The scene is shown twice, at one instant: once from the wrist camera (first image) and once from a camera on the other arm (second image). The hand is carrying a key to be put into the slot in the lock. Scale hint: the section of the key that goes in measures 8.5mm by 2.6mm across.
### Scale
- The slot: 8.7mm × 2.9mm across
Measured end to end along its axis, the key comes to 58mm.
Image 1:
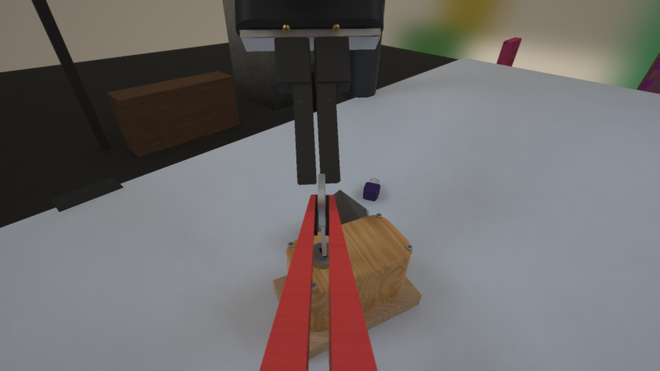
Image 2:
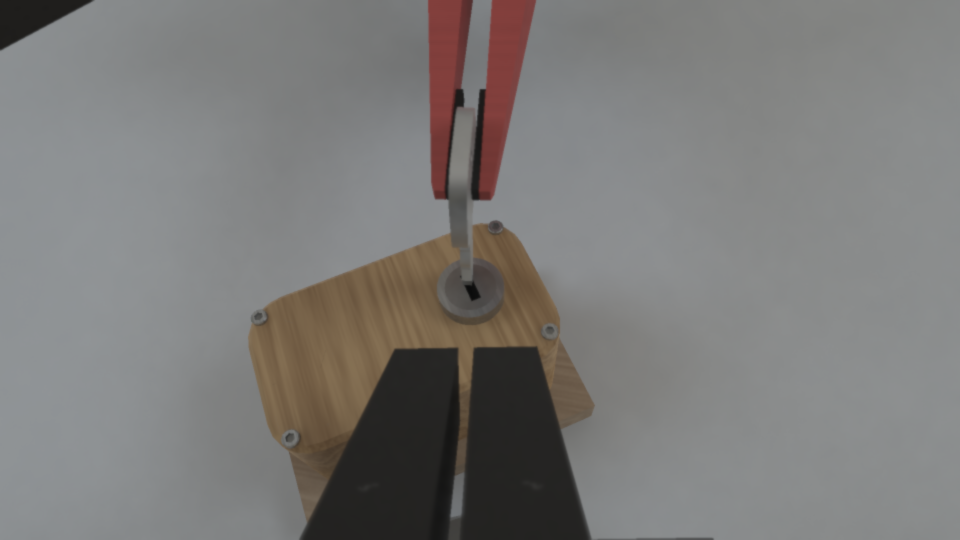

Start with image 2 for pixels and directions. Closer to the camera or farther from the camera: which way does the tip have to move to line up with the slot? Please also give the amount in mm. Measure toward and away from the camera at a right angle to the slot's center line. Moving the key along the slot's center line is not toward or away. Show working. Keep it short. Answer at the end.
Image 2: tip at (467, 281), slot at (470, 286)
Image 1: tip at (324, 254), slot at (323, 252)
Let g be the gap along the axis, d the offset away from image 2's camera, and s the offset to the right in image 2
s ≈ -0.5 mm
In image 2 it looks 1.7 mm out along the axis: 0.47 g + 0.88 d = 1.7
In image 1 it looks -1.0 mm out along the axis: 0.67 g - 0.72 d - 0.15 s = -1.0
Solving: g = 0.3 mm, d = 1.8 mm
Answer: 1.8 mm closer

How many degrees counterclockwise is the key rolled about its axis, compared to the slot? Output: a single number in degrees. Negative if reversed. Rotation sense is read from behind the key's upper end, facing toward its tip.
-26

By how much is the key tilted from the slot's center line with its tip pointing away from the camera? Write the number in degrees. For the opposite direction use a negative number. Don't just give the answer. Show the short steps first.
If it were straight, the key would be seen about 29° from end-on
It's seen about 29° from end-on
Its upper end leans 29 - 29 = 0°
Answer: 0
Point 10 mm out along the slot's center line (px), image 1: (323, 241)
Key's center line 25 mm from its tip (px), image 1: (323, 226)
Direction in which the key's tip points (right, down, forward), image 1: [0.01, 0.80, 0.60]
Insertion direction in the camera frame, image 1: [-0.03, 0.81, 0.58]
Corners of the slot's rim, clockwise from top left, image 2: (459, 276), (469, 272), (481, 297), (471, 301)
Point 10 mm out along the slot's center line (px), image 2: (467, 269)
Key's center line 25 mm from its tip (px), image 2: (465, 231)
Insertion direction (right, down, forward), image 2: [0.05, 0.49, 0.87]
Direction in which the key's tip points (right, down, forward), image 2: [0.00, 0.51, 0.86]
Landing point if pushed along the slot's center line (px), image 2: (467, 281)
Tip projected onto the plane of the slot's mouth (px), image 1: (324, 254)

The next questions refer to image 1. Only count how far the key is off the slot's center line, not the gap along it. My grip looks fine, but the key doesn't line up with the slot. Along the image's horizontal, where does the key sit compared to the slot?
To the right of it.

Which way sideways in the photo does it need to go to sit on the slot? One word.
left
